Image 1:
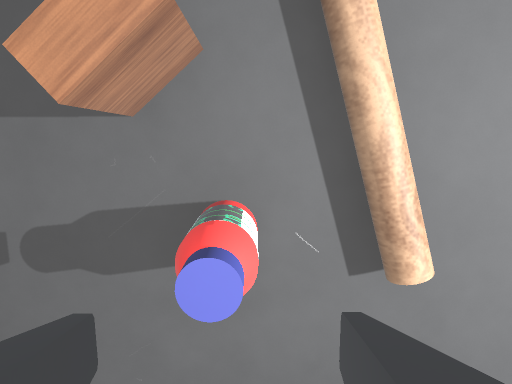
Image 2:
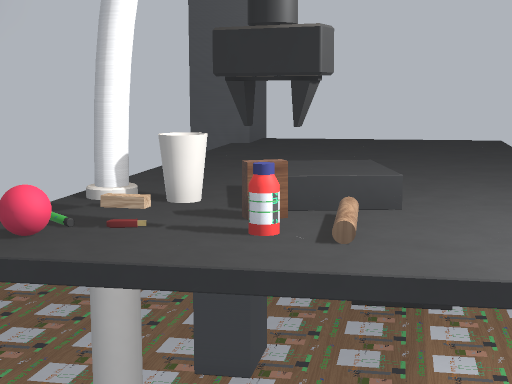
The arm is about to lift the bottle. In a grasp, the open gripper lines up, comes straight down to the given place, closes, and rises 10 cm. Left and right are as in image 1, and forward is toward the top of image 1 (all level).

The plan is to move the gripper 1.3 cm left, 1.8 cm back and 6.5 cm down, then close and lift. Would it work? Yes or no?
Yes
